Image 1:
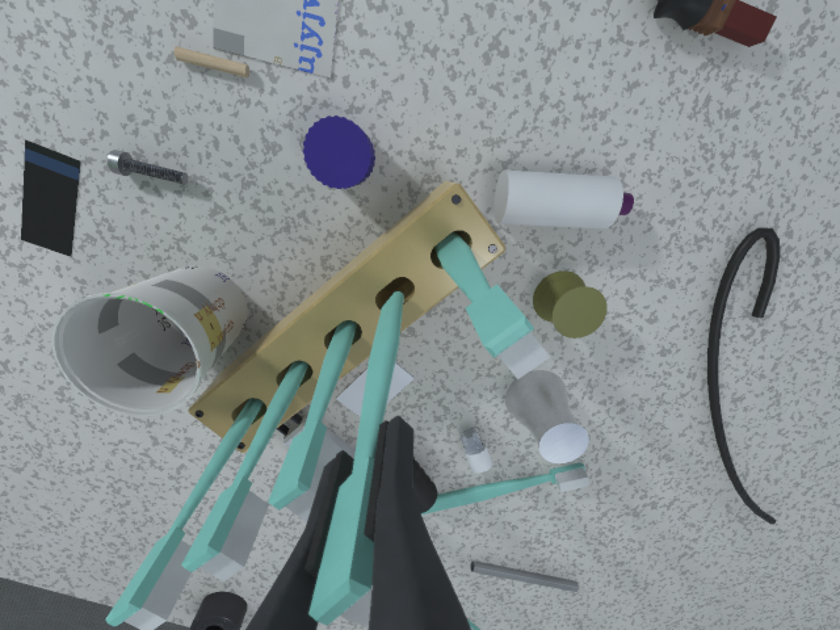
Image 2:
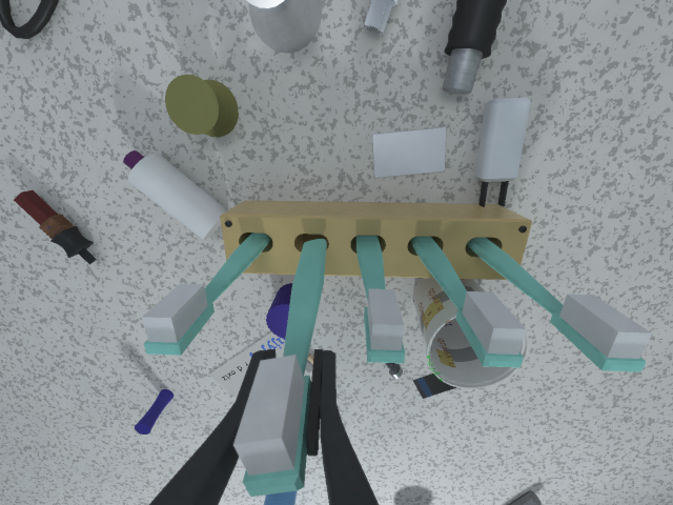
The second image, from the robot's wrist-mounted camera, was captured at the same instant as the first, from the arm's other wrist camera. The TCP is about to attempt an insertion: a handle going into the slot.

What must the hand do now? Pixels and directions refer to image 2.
Tilt the handle's tail end 3° left, pivoting on its leading end. Roll it 12° clockwise, as seen from its tail end. Then slide it straight in.
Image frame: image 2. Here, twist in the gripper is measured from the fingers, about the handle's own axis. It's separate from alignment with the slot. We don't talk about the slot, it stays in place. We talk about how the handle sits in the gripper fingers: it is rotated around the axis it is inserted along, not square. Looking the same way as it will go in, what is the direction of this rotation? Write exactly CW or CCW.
CCW
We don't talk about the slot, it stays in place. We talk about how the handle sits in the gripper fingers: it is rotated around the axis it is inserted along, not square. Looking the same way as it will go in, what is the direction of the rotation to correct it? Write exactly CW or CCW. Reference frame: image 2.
CW
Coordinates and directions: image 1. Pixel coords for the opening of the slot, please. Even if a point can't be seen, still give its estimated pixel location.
[395, 295]
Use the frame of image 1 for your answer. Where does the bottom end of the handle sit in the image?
[393, 300]
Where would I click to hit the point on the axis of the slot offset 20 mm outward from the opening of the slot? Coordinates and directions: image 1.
[394, 309]
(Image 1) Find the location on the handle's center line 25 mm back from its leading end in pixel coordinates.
[389, 321]
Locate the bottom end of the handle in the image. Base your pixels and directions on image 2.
[315, 242]
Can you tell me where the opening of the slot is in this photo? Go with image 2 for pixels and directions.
[311, 243]
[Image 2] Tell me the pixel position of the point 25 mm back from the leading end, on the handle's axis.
[312, 258]
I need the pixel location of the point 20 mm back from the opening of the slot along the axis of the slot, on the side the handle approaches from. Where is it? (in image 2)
[307, 256]
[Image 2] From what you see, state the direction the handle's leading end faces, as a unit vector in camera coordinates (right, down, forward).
[-0.01, -0.39, 0.92]
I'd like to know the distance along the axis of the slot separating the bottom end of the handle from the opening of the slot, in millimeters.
1
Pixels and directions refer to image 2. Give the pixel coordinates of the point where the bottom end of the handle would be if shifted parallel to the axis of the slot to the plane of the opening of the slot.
[315, 241]
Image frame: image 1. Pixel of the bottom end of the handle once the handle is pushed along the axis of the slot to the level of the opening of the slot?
[393, 300]
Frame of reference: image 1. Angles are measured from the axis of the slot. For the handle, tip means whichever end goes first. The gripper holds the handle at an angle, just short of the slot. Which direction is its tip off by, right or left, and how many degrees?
Right, 3 degrees
